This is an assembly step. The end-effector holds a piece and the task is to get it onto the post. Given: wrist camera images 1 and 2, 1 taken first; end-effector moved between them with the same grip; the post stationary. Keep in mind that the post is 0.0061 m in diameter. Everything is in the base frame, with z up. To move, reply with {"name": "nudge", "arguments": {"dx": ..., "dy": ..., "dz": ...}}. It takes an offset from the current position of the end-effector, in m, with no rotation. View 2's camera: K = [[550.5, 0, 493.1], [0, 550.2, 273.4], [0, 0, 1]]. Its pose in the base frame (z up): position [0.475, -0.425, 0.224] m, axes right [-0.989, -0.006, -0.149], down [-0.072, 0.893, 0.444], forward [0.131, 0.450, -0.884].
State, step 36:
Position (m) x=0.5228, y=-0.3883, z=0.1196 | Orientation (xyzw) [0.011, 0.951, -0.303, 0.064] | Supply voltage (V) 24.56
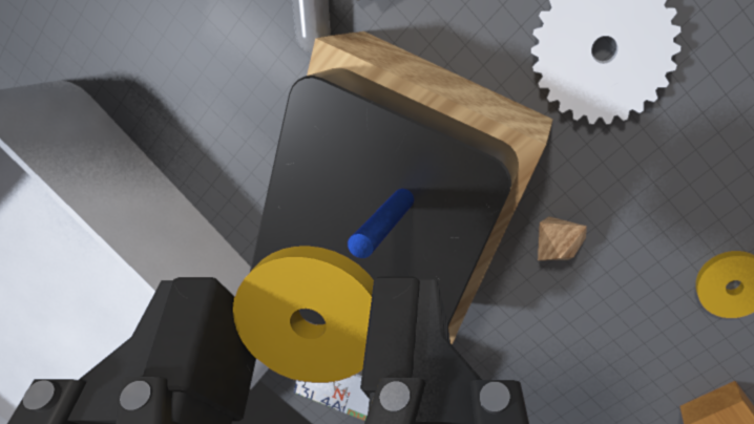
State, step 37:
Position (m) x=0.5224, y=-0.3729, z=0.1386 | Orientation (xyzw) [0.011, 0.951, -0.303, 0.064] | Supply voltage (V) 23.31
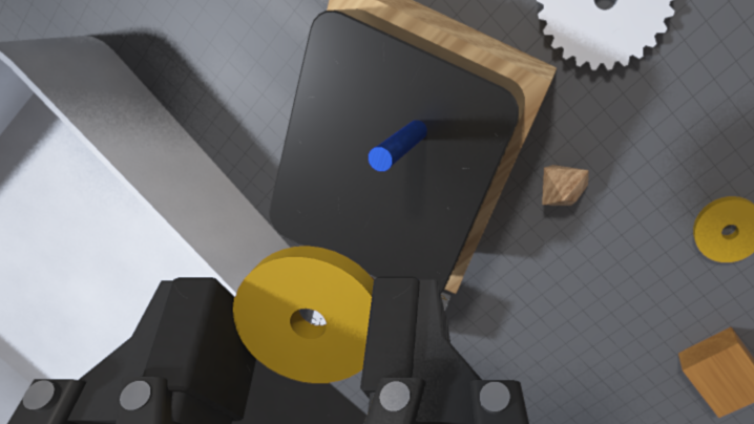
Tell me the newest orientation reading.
[0.011, 0.951, -0.303, 0.064]
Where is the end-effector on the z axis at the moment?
0.1386
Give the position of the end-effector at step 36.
x=0.5228, y=-0.3883, z=0.1196
